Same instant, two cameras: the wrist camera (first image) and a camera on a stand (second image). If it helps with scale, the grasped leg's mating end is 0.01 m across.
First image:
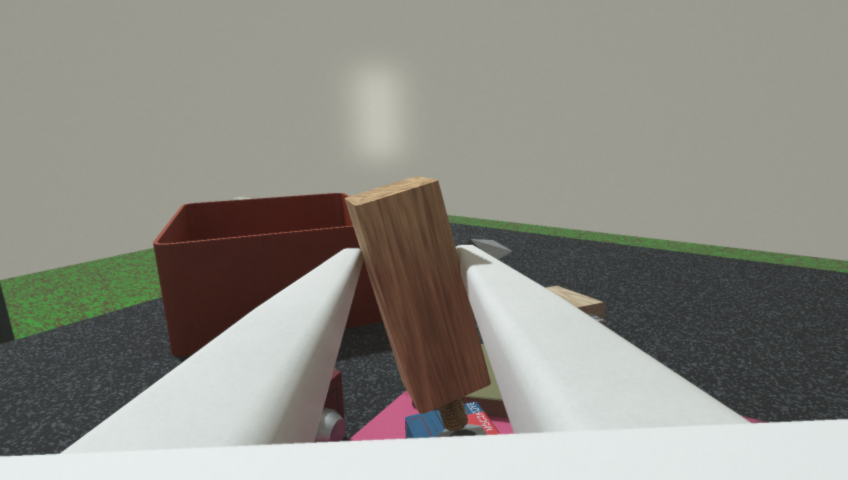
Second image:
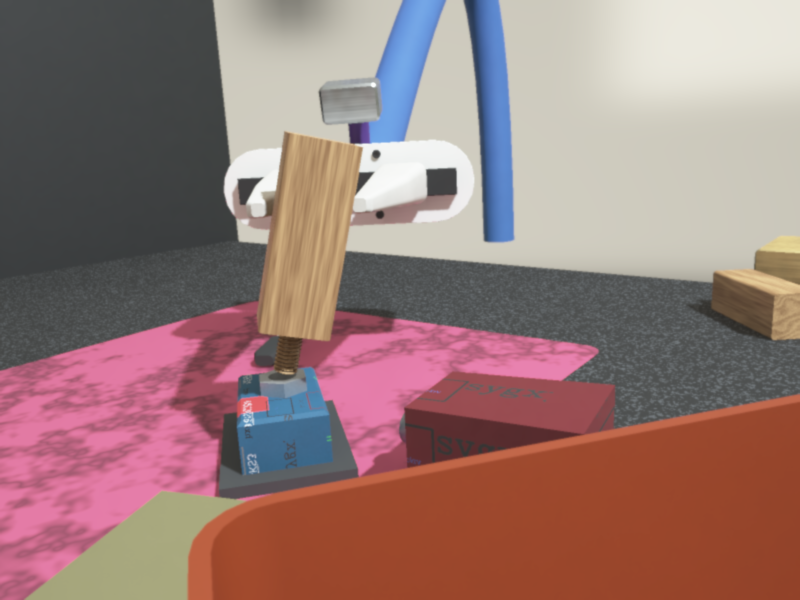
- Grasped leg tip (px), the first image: [456, 422]
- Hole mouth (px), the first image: [464, 439]
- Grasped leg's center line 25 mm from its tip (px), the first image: [439, 366]
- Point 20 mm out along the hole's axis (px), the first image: [464, 391]
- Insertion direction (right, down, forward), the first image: [0.02, 0.97, 0.24]
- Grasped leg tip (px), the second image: [285, 370]
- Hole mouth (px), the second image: [282, 375]
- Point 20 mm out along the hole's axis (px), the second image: [277, 329]
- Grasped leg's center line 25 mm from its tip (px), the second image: [294, 311]
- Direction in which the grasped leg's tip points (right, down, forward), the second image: [-0.19, 0.96, 0.22]
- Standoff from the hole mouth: 4 mm
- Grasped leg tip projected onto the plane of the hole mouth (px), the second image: [286, 379]
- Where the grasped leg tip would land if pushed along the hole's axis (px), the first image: [456, 431]

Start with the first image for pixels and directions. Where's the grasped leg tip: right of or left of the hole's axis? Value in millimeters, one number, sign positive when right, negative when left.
-3

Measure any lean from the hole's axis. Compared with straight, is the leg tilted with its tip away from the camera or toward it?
It's tilted with its tip away from the camera.

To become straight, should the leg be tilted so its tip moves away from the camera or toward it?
It should be tilted so its tip moves toward the camera.

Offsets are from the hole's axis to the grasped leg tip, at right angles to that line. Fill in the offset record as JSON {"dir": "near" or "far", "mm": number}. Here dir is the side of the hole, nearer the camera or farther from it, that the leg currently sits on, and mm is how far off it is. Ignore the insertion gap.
{"dir": "far", "mm": 4}

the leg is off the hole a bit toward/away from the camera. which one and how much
away, 4 mm

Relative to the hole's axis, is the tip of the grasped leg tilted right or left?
Right
